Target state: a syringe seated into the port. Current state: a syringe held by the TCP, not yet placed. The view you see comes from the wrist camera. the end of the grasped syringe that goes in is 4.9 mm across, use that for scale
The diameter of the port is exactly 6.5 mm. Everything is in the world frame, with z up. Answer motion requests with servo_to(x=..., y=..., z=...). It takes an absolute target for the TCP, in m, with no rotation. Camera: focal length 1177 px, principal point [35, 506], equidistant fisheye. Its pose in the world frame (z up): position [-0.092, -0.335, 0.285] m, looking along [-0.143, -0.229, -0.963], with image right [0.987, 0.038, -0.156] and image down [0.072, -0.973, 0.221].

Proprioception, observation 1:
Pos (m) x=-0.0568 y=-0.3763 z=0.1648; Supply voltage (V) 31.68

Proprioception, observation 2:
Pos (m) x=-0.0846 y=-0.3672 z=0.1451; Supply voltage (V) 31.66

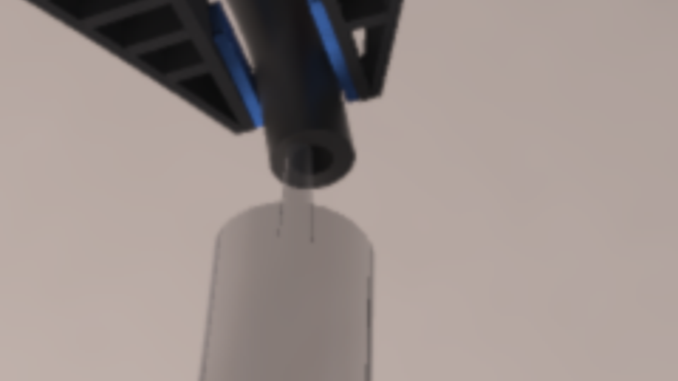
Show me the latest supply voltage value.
31.66 V
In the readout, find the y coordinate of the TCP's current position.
-0.3672
